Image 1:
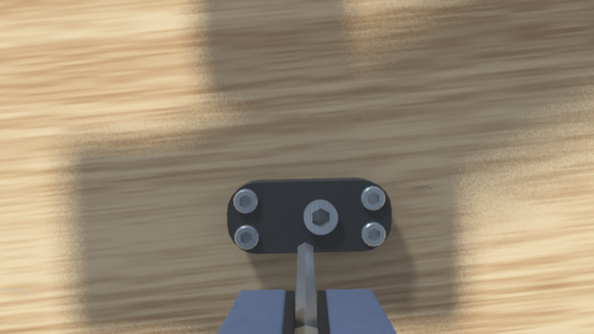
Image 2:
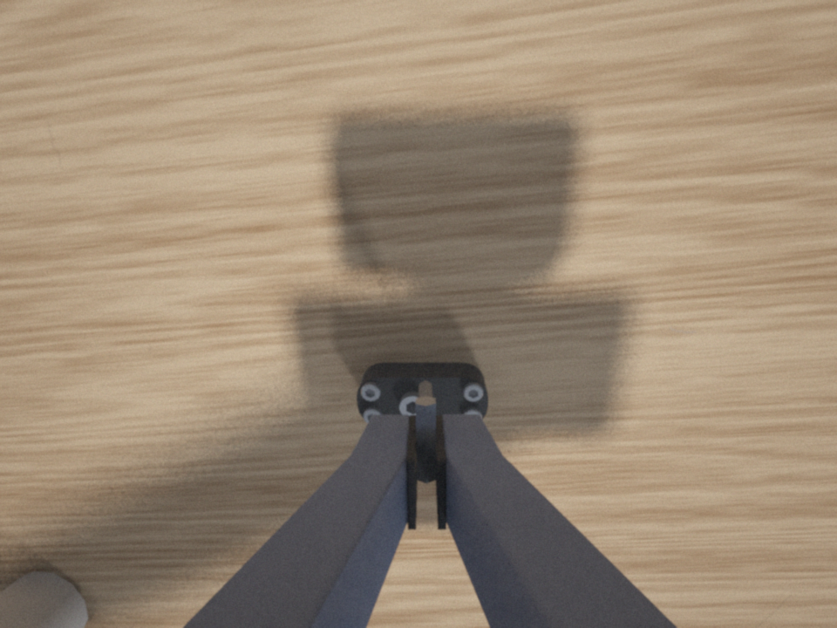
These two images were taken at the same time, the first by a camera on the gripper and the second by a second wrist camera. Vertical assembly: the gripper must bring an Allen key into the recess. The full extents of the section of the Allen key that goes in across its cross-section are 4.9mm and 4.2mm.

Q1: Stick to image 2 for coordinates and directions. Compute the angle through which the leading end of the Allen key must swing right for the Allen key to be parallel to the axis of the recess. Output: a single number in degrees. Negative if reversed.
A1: 1

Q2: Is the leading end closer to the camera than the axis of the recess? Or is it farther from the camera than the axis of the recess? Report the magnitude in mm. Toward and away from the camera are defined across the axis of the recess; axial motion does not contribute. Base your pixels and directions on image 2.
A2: 9.2 mm closer

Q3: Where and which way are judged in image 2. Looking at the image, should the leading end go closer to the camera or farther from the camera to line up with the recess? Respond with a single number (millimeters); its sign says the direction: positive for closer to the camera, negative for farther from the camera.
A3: -9.2

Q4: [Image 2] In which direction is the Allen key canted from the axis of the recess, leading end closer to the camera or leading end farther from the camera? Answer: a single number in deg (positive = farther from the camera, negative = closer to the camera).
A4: 9

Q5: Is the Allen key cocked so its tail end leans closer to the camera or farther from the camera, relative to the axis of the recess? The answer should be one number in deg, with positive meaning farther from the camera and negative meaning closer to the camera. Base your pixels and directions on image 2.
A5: -9
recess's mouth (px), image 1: (320, 217)
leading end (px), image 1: (305, 250)
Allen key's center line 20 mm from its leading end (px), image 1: (305, 283)
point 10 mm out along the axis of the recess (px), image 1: (323, 224)
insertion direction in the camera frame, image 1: [-0.02, -0.05, 1.00]
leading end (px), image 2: (425, 386)
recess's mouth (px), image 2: (413, 408)
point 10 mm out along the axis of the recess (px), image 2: (411, 426)
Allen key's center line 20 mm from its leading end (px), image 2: (425, 414)
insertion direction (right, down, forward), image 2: [0.05, -0.35, 0.94]
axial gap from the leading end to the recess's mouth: 0.4 mm
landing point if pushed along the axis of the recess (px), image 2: (425, 386)
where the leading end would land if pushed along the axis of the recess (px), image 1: (305, 249)
